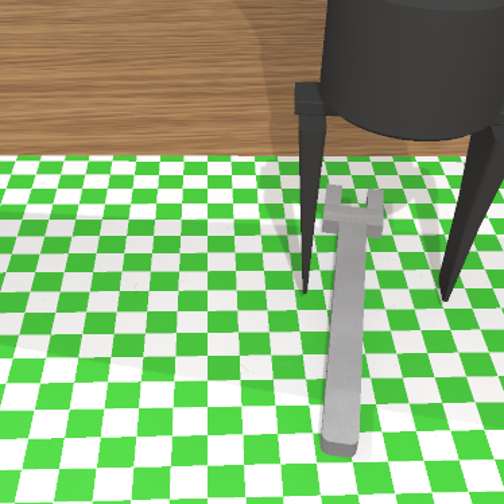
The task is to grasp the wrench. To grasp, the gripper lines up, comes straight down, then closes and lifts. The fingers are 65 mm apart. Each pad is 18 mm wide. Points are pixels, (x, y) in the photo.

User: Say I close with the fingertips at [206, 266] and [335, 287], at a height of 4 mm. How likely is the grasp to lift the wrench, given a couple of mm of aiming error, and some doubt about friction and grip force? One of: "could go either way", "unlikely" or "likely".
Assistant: unlikely
